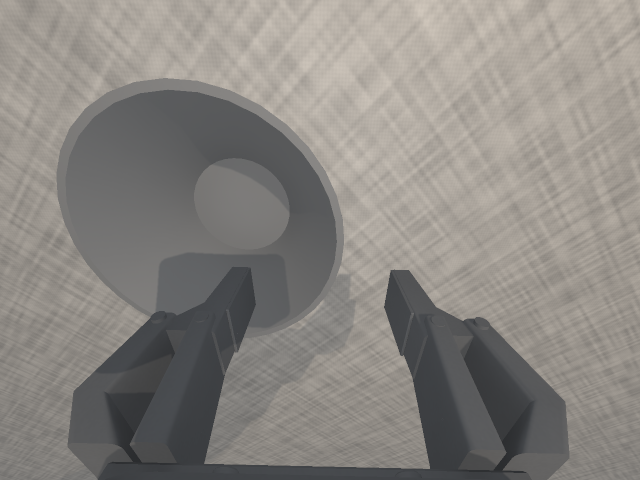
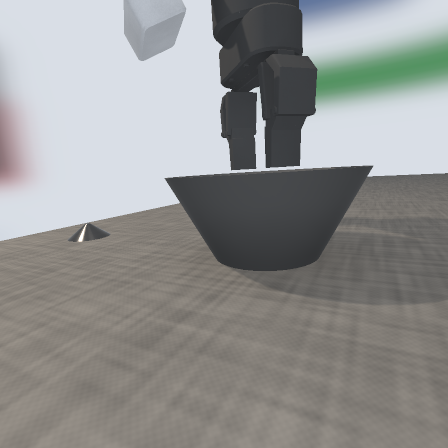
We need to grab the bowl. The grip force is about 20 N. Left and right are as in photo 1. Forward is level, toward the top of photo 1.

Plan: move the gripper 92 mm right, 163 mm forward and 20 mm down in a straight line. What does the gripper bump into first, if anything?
The bowl
